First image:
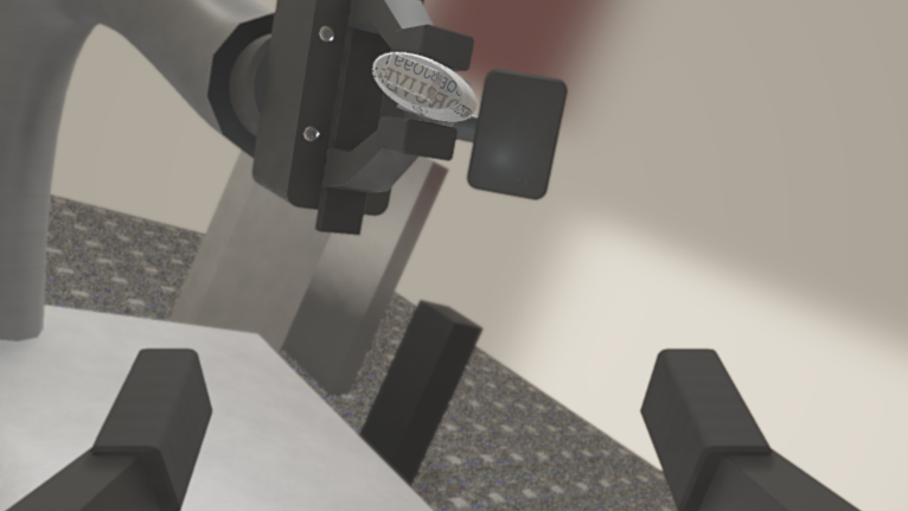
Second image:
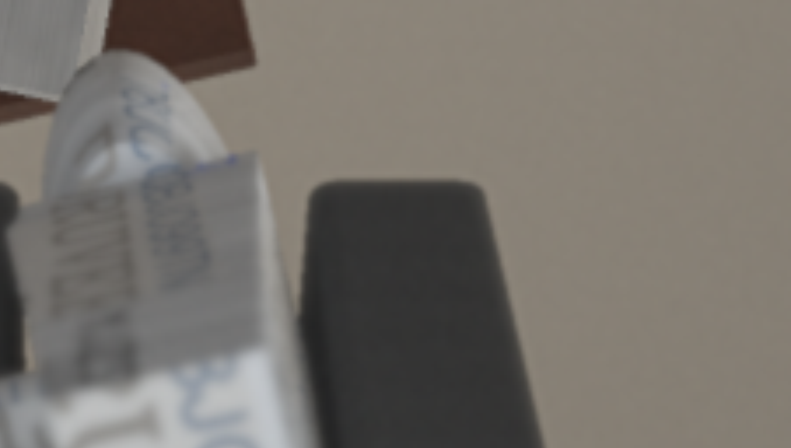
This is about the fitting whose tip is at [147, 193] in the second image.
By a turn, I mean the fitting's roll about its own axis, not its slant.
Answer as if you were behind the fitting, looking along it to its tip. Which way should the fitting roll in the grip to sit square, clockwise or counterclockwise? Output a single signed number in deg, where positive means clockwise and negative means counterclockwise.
13
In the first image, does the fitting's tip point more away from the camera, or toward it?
Toward
